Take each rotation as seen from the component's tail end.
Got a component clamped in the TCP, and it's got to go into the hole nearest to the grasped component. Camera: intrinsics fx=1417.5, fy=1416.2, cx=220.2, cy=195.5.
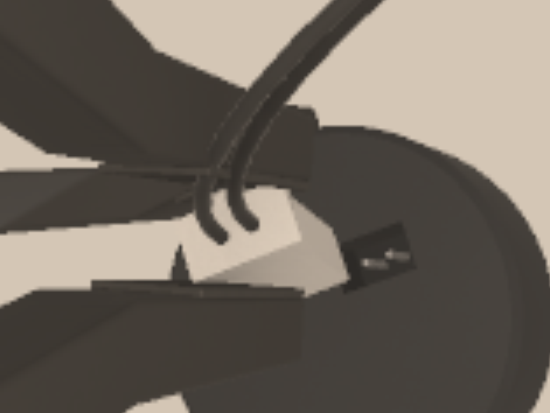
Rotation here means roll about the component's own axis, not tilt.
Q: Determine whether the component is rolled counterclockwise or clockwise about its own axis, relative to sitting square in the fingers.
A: Counterclockwise

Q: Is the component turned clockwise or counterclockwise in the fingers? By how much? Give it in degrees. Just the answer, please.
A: Counterclockwise, 25 deg
